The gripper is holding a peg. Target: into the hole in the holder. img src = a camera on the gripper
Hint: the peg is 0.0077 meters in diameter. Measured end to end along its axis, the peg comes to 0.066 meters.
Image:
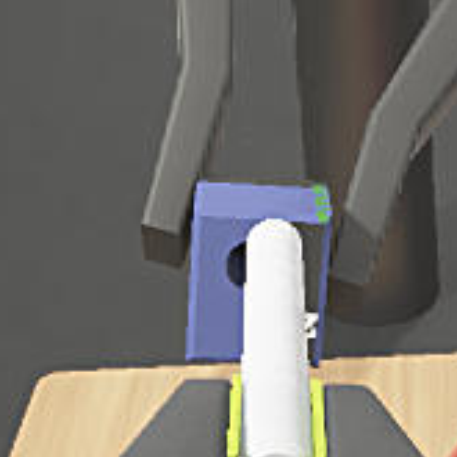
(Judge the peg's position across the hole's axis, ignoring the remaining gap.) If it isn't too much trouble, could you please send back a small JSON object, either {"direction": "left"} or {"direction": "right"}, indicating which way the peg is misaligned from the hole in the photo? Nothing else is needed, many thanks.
{"direction": "right"}
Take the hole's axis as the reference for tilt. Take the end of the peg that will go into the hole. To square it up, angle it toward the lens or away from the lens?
Away from the lens
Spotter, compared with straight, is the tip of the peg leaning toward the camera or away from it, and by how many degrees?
Toward the camera, 4°
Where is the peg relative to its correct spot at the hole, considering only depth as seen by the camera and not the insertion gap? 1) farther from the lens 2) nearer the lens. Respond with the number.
2
